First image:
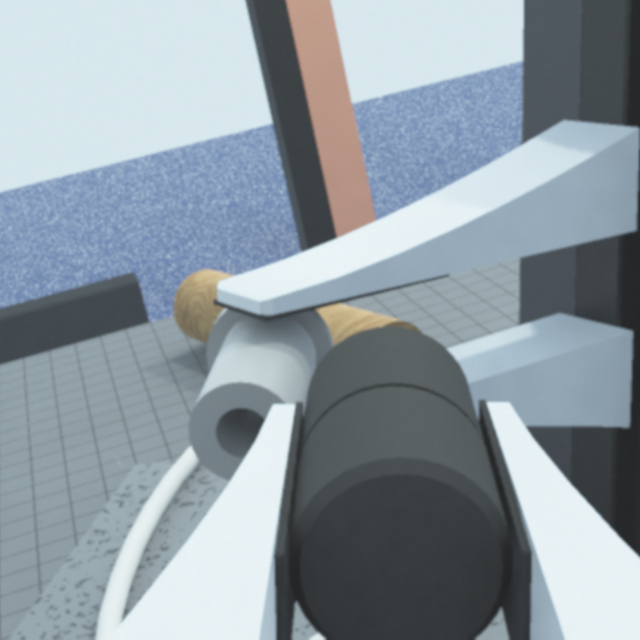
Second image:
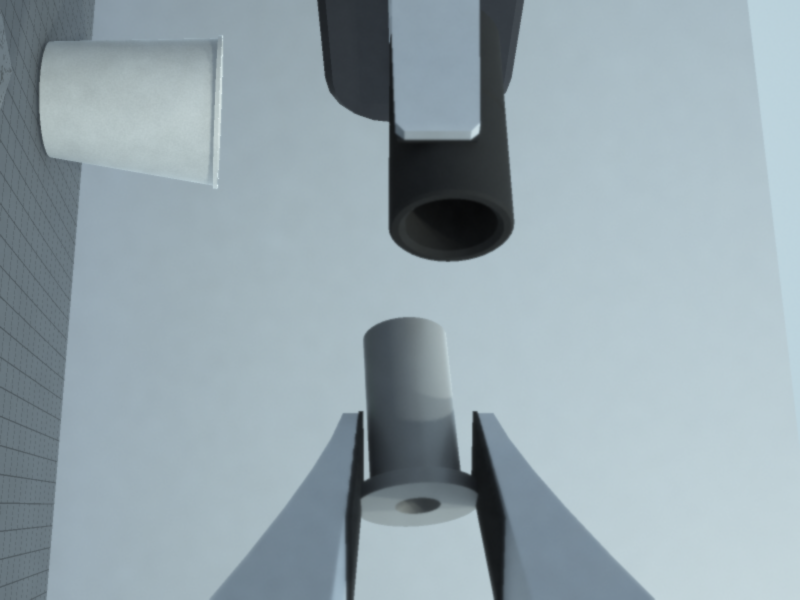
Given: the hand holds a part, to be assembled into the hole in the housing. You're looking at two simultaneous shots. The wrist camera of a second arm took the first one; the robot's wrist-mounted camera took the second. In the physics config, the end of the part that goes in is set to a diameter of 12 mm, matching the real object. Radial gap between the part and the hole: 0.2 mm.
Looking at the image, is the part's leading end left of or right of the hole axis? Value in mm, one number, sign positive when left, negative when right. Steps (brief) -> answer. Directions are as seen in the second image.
Tip at (404, 339), hole at (451, 229)
Gap along the axis ≈ 8.2 mm
Pushed straight in, it lands at (404, 289)
Its miss has a component of 47.9 px left
Scale that way ≈ 7.13 px/mm
Offset = 47.9 / 7.13 = 6.7 mm
Final answer: 6.7
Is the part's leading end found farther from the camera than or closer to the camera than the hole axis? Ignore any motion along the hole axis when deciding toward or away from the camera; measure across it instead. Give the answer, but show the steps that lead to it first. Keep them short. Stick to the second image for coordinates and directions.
The second image: tip at (404, 339), hole at (451, 229)
The first image: tip at (242, 433), hole at (388, 404)
Let g be the gap along the axis, d the offset away from the second image's camera, and s the offset to the right in the second image
s ≈ -6.7 mm
In the second image it looks 15.3 mm out along the axis: 0.83 g + 0.56 d + 0.02 s = 15.3
In the first image it looks -16.1 mm across the axis (right is positive): -0.99 d + 0.11 s = -16.1
Solving: g = 8.1 mm, d = 15.5 mm
Final answer: Farther
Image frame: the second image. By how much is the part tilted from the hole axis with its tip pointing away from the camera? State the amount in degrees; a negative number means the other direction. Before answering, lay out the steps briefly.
If it were straight, the part would be seen about 63° from end-on
It's seen about 60° from end-on
Its back end leans 63 - 60 = 3° closer to the camera, so its tip points farther from the camera
Final answer: 3
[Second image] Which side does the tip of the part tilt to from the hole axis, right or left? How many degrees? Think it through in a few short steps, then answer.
Tip at (404, 339)
20 mm back along its center line: (414, 470)
If it were straight, that would be at (405, 474)
The difference has a component of 10.1 px right
At about 7.6 px/mm, that's 10.1 / 7.6 = 1.3 mm
Its back end leans asin(1.3 / 20) = 4° that way, so its tip points left
Final answer: Left, 4°
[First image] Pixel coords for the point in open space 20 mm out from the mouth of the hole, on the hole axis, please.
(384, 345)
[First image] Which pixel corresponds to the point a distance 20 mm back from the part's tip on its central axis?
(266, 364)
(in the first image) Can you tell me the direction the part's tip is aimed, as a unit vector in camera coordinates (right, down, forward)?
[-0.06, 0.26, -0.96]
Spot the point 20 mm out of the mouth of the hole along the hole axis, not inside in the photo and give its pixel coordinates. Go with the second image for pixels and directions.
(456, 367)
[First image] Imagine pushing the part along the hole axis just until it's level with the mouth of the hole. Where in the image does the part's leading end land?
(235, 462)
